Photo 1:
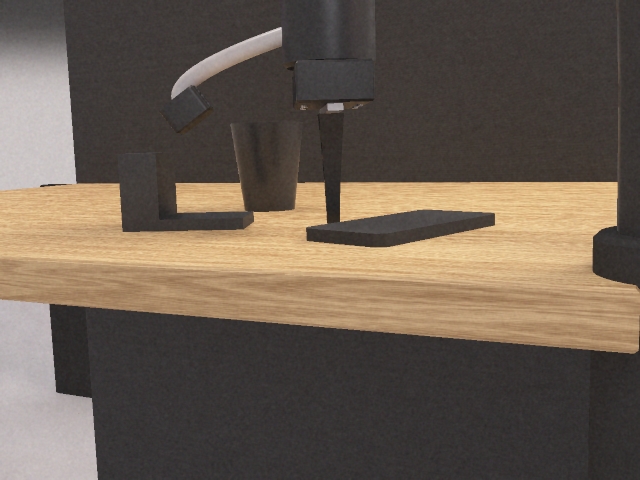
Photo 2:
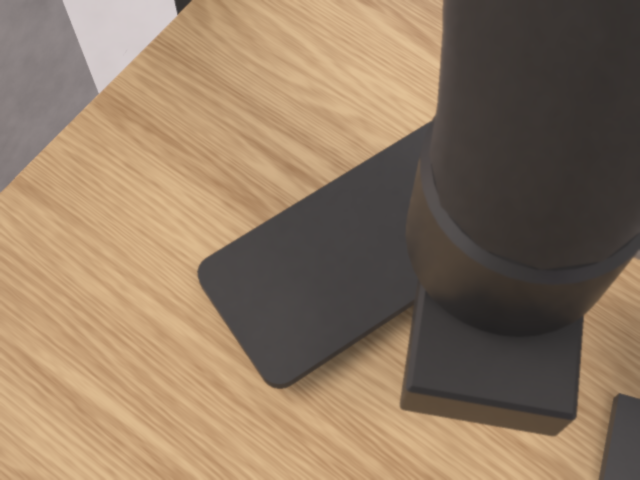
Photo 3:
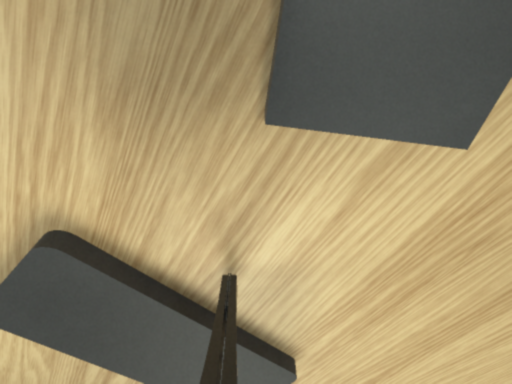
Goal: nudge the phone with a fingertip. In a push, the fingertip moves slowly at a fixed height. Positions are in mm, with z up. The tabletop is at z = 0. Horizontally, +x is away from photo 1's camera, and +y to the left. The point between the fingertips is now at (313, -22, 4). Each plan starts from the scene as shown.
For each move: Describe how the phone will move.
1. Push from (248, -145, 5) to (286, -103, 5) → It slides, and turns counterclockwise by about 15° (seen from above).
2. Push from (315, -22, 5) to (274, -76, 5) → It slides along with almost no turn.
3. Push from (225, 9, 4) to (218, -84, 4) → It slides, and turns counterclockwise by about 30° (seen from above).
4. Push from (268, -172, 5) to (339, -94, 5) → It slides, and turns counterclockwise by about 35° (seen from above).
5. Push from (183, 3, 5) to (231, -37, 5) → It slides along with almost no turn.
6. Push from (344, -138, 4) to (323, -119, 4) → It slides along with almost no turn.
